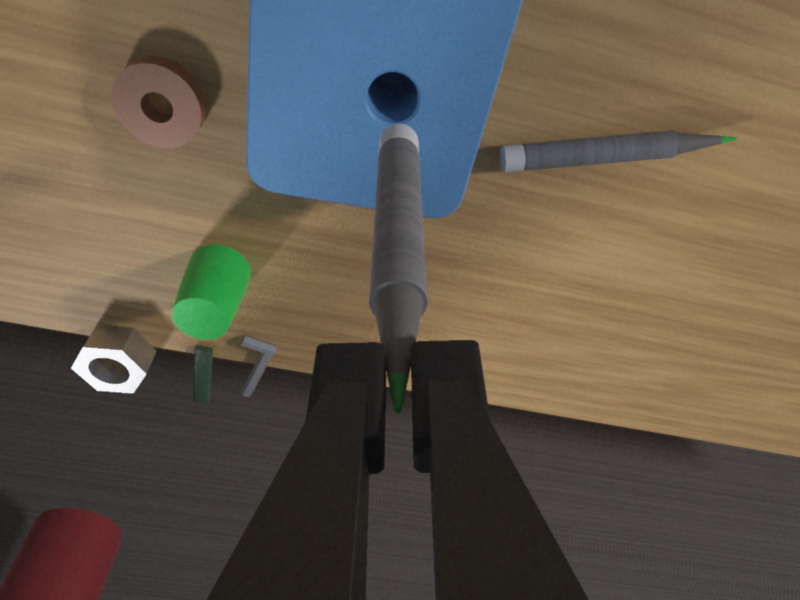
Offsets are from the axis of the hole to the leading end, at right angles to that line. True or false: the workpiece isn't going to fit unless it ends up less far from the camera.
False
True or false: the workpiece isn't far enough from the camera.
True
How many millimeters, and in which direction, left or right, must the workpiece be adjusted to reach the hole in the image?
1.9 mm, left
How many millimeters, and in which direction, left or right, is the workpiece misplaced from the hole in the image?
1.9 mm, right
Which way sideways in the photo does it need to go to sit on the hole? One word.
left
